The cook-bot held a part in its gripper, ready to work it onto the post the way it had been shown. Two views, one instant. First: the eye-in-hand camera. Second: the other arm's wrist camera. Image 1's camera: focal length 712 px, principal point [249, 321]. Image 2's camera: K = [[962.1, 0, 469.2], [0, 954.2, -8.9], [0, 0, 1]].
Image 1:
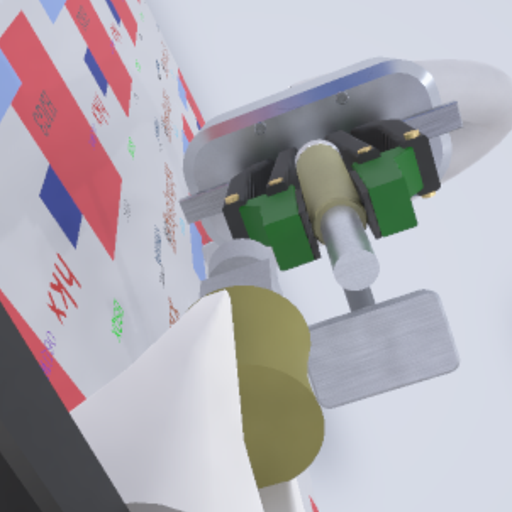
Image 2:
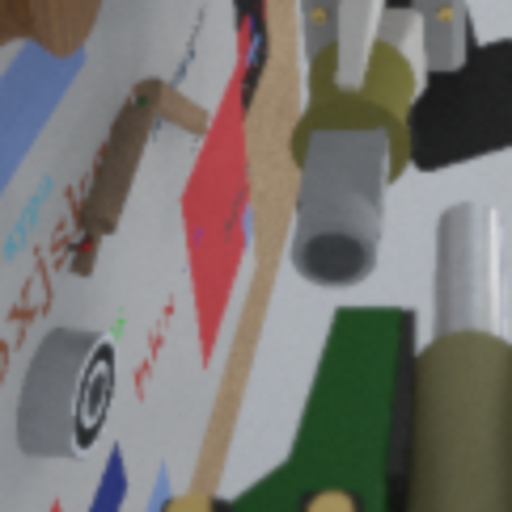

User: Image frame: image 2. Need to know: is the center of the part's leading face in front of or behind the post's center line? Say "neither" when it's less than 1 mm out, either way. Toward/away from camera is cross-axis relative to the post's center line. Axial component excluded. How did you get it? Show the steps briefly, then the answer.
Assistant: Leading end at [333, 257], post at [469, 227]
Gap along the axis ≈ 6.7 mm
Pushed straight on, it lands at [328, 284]
Its miss has a component of 68.0 px away from the viewer
Scale that way ≈ 4.36 px/mm
Offset = 68.0 / 4.36 = 15.6 mm
Final answer: behind
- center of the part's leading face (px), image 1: [242, 269]
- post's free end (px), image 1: [356, 270]
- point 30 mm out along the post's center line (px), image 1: [380, 335]
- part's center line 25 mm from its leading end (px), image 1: [242, 324]
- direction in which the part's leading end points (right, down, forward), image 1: [-0.01, -0.50, 0.87]
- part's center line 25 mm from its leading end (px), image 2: [347, 171]
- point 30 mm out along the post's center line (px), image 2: [469, 122]
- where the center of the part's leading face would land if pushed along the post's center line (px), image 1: [241, 257]
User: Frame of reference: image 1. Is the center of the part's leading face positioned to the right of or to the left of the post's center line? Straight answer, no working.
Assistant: left
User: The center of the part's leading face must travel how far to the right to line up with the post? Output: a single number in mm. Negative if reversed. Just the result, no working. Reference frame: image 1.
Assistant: 26.1
